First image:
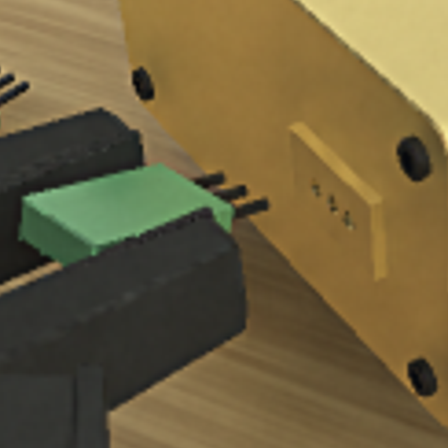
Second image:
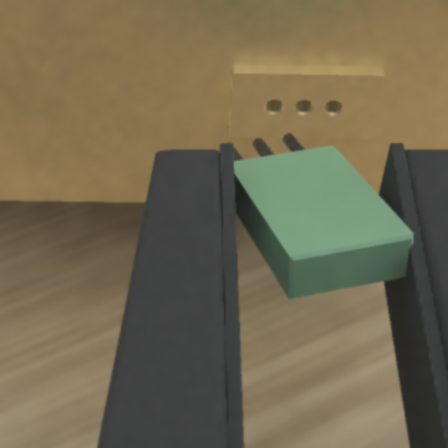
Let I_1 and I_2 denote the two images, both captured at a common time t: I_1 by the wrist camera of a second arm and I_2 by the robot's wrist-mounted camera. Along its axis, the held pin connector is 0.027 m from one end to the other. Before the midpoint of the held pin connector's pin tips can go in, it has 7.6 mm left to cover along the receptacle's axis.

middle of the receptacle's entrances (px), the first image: (331, 203)
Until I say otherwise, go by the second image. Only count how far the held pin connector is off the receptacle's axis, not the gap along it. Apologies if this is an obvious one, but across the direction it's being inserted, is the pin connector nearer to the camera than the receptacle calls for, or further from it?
nearer
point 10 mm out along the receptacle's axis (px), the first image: (251, 238)
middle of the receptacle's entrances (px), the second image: (303, 107)
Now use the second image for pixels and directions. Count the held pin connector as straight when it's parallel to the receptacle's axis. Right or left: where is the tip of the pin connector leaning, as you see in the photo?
left
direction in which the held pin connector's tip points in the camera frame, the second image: [-0.25, -0.50, 0.83]
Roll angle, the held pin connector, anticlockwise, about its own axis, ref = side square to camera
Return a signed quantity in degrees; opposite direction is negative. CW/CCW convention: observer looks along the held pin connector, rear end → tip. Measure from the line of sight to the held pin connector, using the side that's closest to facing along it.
-32
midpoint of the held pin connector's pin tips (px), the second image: (258, 143)
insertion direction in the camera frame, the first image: [0.87, -0.42, 0.24]
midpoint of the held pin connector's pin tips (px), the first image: (243, 191)
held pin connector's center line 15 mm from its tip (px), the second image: (306, 206)
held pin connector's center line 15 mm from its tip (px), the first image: (141, 218)
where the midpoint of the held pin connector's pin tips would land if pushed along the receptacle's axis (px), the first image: (303, 164)
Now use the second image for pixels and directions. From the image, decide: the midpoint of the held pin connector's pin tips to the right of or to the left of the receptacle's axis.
left
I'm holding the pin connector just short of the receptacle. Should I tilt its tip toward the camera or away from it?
Toward the camera.
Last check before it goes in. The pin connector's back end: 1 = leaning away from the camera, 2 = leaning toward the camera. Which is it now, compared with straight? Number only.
2
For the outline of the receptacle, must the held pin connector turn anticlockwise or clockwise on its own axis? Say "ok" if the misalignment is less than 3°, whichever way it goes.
ok
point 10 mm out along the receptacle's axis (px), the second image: (310, 169)
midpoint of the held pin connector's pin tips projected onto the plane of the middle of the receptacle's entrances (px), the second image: (255, 96)
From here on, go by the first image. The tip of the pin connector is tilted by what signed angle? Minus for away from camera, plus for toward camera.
-24°
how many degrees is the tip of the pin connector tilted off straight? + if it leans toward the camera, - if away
-24°
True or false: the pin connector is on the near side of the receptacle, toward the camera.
False
